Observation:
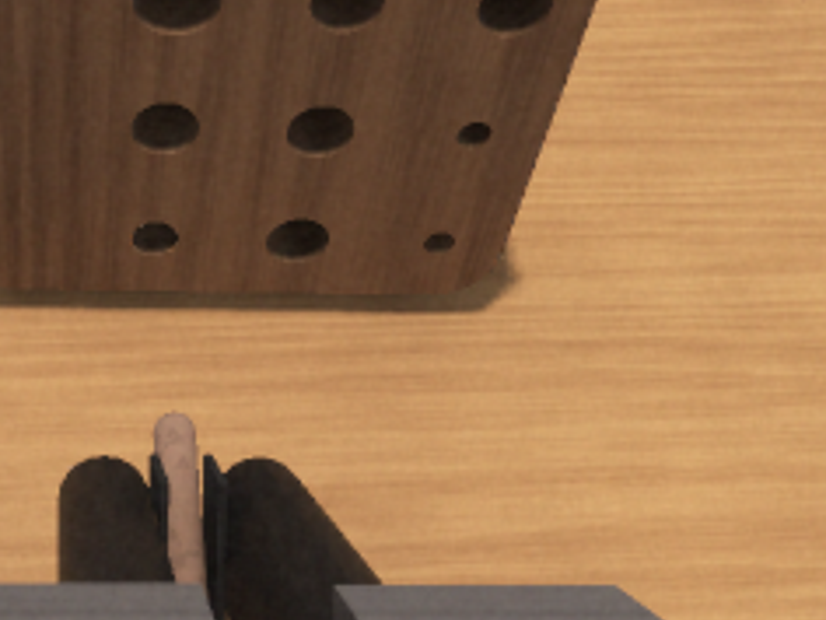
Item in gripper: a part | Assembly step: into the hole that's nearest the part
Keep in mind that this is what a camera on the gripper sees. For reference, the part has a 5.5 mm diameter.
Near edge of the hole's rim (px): (153, 223)
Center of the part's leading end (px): (173, 415)
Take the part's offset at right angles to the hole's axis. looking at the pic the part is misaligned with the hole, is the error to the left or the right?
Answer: to the right
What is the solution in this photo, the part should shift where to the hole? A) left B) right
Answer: A
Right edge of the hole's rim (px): (176, 237)
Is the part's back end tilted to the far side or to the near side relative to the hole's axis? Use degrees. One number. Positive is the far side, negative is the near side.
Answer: 4
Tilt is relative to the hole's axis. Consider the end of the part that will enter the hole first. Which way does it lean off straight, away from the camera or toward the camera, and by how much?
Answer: Toward the camera, 4°
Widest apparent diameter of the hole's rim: 45 px
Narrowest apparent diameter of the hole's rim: 31 px
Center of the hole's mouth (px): (154, 239)
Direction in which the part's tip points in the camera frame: [-0.02, -0.78, 0.62]
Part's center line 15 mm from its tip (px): (179, 519)
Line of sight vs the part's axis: 57°
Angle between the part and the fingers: 46°
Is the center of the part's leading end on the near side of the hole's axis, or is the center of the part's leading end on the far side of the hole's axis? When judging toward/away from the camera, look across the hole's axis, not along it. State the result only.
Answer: Near side
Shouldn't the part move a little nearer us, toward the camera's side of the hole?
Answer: No
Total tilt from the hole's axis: 4°
